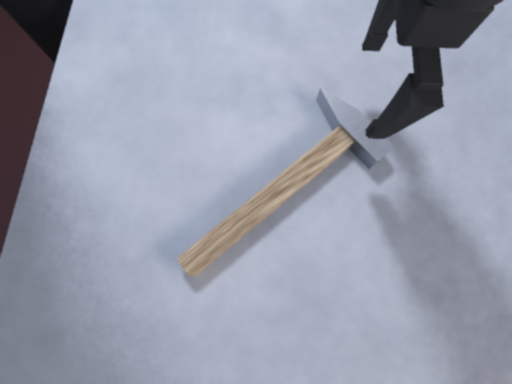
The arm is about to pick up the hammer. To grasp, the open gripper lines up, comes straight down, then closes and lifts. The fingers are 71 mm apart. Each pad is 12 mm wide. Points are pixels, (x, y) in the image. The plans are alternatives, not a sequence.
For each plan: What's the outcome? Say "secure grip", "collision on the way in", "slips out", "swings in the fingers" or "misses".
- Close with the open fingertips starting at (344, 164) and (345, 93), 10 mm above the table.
secure grip
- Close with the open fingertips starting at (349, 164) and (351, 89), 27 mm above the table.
misses
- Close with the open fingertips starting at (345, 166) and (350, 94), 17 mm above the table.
secure grip
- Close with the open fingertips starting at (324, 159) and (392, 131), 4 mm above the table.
collision on the way in
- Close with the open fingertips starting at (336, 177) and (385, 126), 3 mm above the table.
secure grip
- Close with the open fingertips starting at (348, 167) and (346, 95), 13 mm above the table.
secure grip
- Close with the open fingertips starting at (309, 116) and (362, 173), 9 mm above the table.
secure grip
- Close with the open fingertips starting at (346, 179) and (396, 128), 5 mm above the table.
secure grip
